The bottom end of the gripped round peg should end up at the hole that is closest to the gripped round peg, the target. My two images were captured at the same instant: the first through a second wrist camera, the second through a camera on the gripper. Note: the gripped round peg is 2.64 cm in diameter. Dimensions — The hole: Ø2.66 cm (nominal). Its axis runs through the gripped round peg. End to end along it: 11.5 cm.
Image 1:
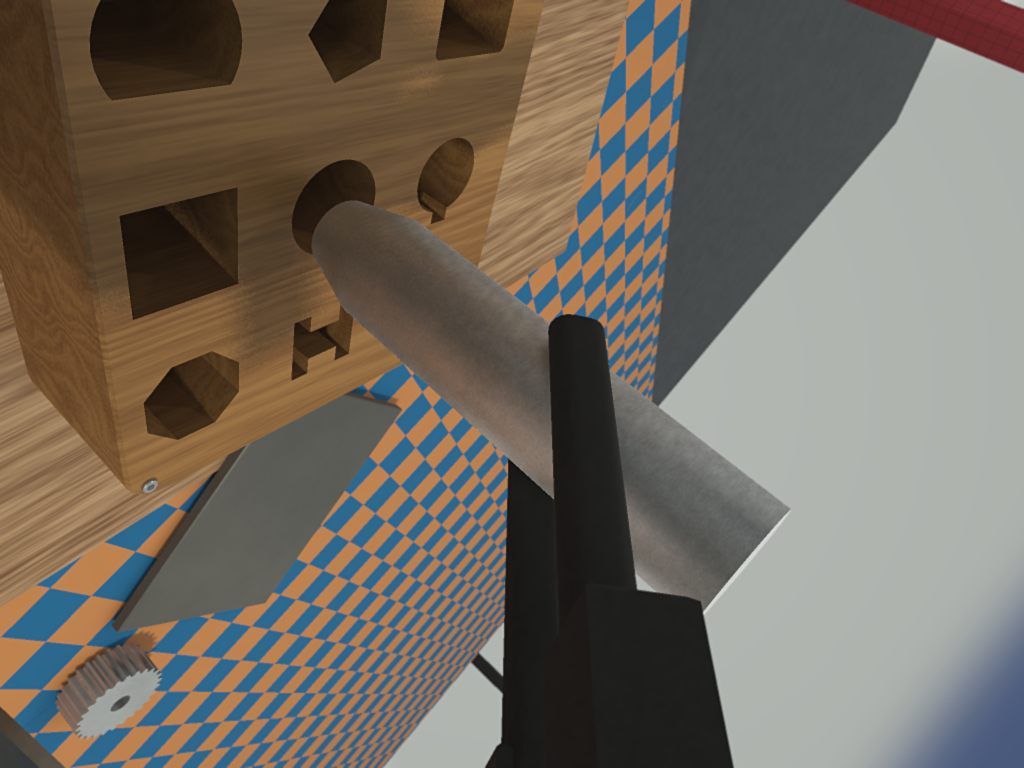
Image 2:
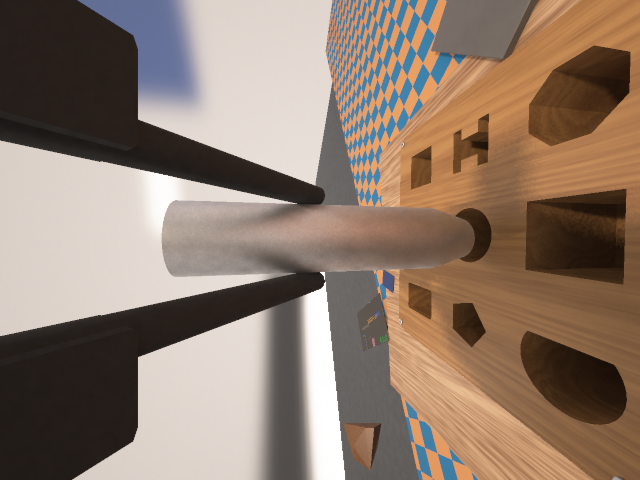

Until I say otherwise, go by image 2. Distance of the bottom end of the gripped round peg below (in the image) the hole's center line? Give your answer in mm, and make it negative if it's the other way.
+1.4

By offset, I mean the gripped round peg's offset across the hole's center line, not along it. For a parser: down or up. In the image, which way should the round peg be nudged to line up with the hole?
up

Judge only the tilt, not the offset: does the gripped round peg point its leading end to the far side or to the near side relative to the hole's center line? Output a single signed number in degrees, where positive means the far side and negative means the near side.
+4

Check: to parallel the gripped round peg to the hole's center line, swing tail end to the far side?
Yes

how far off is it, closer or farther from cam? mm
closer, 7.1 mm

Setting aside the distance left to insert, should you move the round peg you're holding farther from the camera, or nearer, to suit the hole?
Farther
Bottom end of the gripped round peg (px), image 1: (343, 234)
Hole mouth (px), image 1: (335, 208)
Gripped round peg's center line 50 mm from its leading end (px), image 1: (486, 353)
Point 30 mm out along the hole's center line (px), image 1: (417, 269)
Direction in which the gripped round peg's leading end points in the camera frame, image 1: [-0.70, -0.59, 0.41]
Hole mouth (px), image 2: (467, 235)
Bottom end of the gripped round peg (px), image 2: (457, 238)
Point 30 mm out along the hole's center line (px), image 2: (411, 235)
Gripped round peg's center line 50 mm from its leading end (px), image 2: (354, 238)
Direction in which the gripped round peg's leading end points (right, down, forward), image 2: [0.98, 0.00, 0.22]
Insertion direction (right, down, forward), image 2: [0.99, 0.00, 0.16]
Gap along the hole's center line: 11.3 mm
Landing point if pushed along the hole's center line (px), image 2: (479, 238)
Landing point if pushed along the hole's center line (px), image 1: (312, 211)

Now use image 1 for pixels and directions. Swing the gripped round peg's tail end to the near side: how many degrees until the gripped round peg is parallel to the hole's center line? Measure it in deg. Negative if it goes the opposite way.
-3

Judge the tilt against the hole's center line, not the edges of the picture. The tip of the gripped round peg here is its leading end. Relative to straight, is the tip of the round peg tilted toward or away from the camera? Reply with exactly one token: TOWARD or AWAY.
AWAY
